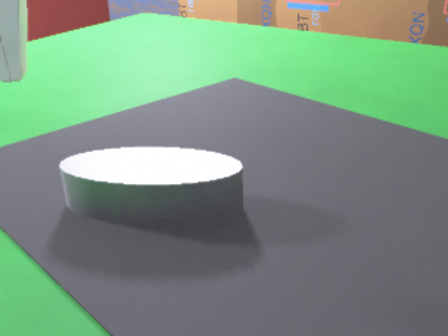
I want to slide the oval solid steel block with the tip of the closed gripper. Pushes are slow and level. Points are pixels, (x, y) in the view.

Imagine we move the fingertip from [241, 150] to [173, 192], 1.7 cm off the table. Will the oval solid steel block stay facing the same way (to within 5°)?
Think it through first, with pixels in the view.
In the view, it goes mostly left.
The center of mass is at [151, 184]. Projected to the push's height, it's at [150, 174].
The push's line passes below the center of mass.
Pushing left, below the center of mass, turns it clockwise.
Answer: No
